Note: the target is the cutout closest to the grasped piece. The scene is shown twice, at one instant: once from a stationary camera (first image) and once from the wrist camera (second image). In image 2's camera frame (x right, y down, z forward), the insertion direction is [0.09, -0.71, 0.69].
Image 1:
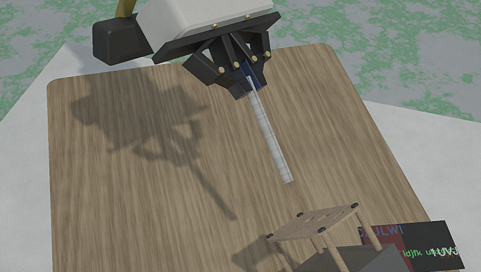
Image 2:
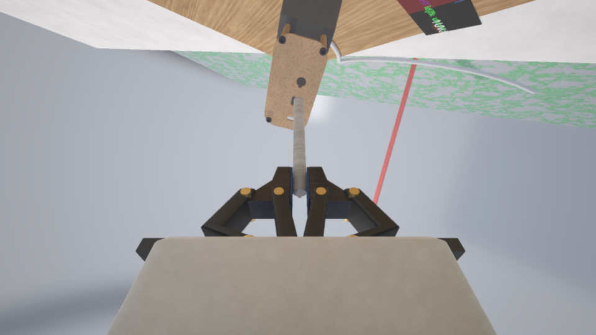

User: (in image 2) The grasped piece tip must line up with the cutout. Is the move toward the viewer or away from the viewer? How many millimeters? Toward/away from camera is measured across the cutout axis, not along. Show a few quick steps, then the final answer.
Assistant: Image 2: leading end at (298, 100), cutout at (301, 81)
Image 1: leading end at (288, 181), cutout at (309, 219)
Let g be the gap along the axis, d the offset away from image 2's camera, and s the offset to the right in image 2
s ≈ 0.4 mm
In image 2 it looks 13.2 mm out along the axis: 0.43 g + 0.9 d = 13.2
In image 1 it looks 31.3 mm out along the axis: 0.98 g - 0.17 d + 0.12 s = 31.3
Solving: g = 31.8 mm, d = -0.5 mm
Final answer: away, 0.5 mm

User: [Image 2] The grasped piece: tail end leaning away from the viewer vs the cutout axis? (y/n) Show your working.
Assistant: If it were straight, the grasped piece would be seen about 30° from end-on
It's seen about 33° from end-on
Its tail end leans 33 - 30 = 3° away from the viewer, so its leading end points toward the viewer
Final answer: yes

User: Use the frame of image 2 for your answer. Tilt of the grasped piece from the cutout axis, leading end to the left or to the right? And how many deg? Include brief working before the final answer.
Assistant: Leading end at (298, 100)
50 mm back along its center line: (299, 147)
If it were straight, that would be at (291, 143)
The difference has a component of 8.4 px to the right
At about 1.66 px/mm, that's 8.4 / 1.66 = 5.1 mm
Its tail end leans asin(5.1 / 50) = 6° that way, so its leading end points to the left
Final answer: left, 6°

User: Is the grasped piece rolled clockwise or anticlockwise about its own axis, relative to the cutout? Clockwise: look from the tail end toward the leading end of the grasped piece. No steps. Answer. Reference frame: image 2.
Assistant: anticlockwise

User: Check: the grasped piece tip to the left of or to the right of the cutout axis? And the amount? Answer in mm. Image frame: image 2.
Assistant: right, 0.4 mm
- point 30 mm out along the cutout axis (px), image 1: (289, 184)
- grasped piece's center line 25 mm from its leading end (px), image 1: (275, 150)
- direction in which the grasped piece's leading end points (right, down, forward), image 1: [0.39, 0.92, 0.03]
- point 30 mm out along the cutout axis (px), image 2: (298, 99)
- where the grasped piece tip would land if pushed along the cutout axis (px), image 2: (301, 81)
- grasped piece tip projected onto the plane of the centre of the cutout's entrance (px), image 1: (309, 219)
